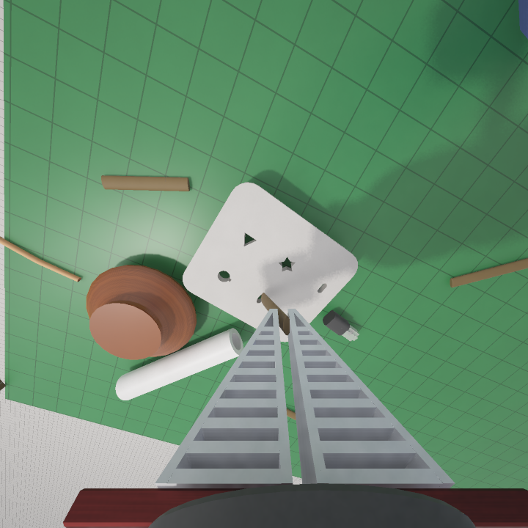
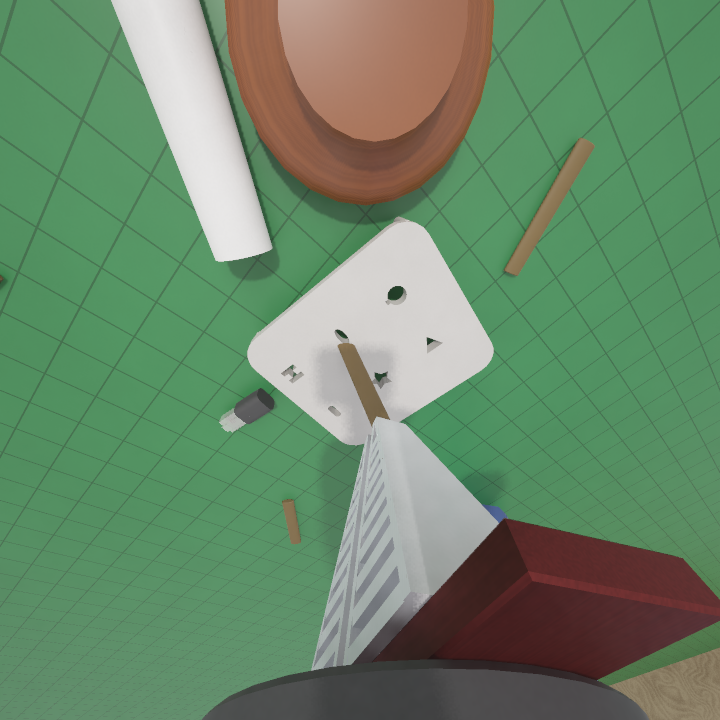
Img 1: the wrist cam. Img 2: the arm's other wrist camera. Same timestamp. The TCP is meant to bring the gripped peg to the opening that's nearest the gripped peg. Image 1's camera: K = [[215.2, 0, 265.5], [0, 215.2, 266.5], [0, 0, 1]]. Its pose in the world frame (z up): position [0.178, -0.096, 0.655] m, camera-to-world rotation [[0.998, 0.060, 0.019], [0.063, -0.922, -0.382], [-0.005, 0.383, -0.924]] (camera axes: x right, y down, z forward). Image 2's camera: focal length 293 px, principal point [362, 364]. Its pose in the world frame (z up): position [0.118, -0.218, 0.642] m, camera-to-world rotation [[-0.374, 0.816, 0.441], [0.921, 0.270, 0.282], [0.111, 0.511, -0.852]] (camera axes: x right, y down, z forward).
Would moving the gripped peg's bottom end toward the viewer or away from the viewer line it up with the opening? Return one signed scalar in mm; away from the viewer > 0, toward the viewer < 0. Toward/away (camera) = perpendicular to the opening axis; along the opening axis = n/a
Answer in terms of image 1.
+3
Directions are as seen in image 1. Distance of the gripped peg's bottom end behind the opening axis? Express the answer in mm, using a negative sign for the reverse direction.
-3
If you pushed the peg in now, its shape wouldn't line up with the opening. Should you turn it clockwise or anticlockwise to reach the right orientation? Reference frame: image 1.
Turn it clockwise.
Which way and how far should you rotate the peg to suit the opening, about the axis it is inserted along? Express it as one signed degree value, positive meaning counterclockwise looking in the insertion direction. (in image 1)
-34°
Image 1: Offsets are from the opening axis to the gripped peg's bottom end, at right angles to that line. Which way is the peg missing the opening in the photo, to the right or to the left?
It's missing it to the right.
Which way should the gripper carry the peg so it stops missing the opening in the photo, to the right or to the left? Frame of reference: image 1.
It should carry it to the left.
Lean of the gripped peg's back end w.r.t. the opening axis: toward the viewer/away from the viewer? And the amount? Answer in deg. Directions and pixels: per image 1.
toward, 19 deg
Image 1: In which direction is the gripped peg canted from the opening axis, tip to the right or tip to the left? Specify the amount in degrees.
left, 10 deg
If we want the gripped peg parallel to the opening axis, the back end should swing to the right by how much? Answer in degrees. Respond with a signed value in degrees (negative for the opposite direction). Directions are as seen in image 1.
-10
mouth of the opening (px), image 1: [260, 298]
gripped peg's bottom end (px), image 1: [263, 298]
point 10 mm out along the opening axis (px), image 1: [260, 305]
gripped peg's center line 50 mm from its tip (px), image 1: [279, 316]
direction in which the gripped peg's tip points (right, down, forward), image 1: [-0.19, -0.07, 0.98]
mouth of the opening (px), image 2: [342, 336]
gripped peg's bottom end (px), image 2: [345, 345]
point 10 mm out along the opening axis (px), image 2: [343, 345]
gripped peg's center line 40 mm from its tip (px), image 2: [373, 406]
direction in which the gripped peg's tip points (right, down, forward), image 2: [-0.34, -0.71, 0.62]
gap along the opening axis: 4 mm
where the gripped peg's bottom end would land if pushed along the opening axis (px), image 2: [345, 341]
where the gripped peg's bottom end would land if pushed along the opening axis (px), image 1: [263, 295]
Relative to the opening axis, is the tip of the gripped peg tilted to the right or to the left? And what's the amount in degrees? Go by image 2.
left, 12 deg
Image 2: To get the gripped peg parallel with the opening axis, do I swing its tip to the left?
no
